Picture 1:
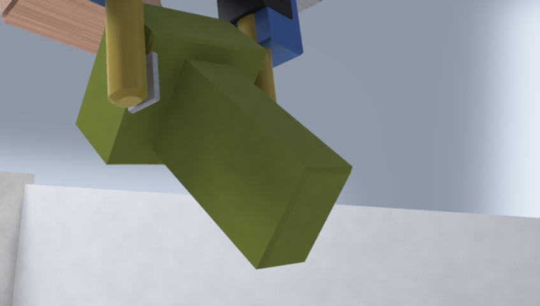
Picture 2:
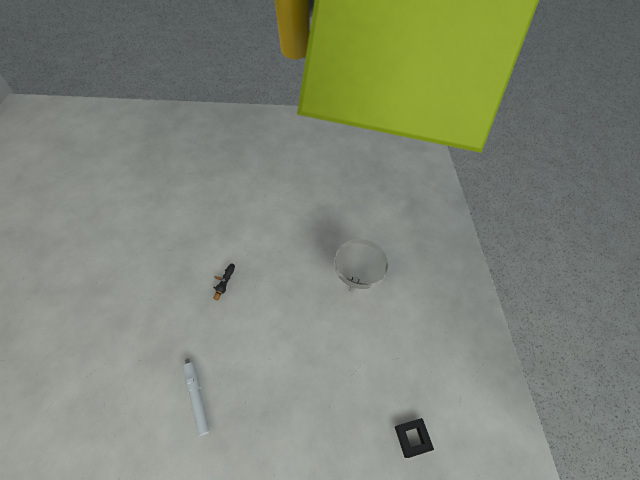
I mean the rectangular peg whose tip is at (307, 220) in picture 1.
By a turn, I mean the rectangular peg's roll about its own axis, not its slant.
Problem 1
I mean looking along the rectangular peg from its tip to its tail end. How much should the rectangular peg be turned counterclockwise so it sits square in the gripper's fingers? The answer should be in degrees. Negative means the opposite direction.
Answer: -11.0

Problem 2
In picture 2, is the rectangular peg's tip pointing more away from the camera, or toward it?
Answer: away

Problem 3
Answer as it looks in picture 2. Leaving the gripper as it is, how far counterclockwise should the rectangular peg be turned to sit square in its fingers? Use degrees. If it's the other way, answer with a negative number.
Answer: 11.0
